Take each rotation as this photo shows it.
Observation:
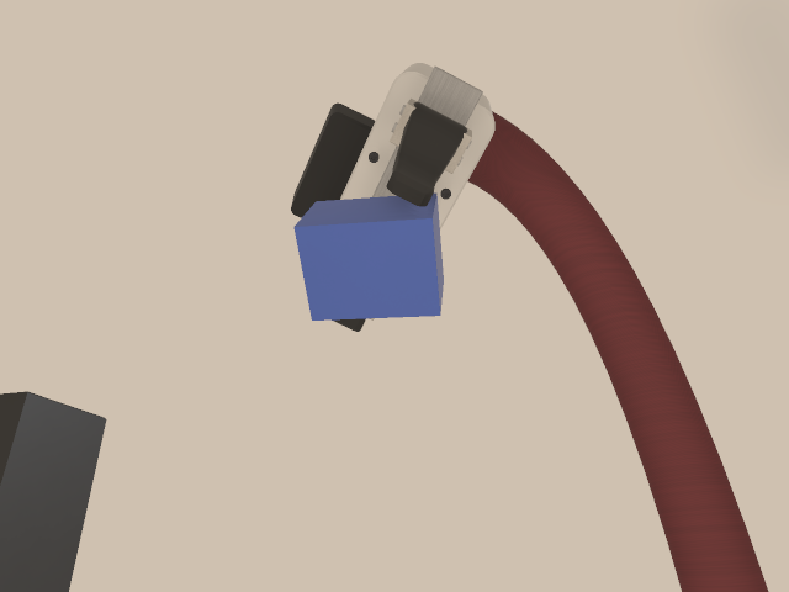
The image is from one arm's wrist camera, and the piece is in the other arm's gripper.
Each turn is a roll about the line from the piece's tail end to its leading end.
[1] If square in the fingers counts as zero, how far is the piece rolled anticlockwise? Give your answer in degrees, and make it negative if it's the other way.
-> +31.8
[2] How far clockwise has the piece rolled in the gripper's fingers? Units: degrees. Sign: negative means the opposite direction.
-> -31.8
